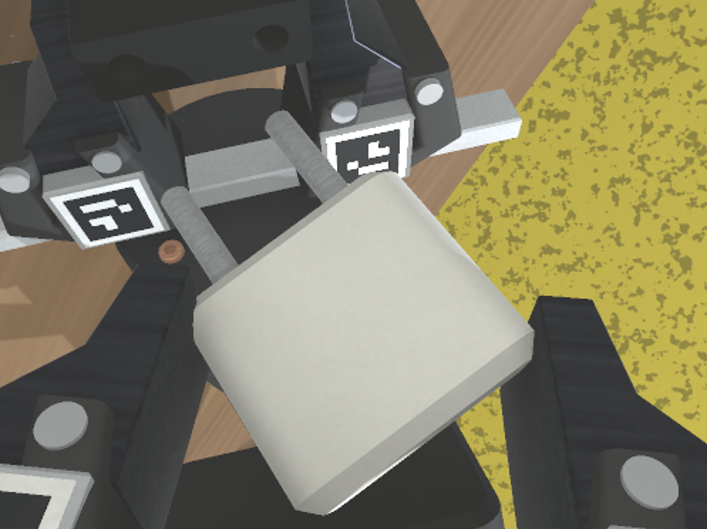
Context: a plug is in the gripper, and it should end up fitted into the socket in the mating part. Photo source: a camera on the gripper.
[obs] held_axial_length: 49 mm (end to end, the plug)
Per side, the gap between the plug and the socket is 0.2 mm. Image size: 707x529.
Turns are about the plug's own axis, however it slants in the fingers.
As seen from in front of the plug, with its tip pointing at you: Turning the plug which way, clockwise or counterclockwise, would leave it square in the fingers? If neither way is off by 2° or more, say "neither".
counterclockwise
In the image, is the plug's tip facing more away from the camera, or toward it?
away
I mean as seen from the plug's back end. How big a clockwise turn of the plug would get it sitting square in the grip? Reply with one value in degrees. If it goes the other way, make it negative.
13
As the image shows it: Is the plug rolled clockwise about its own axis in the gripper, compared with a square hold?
no
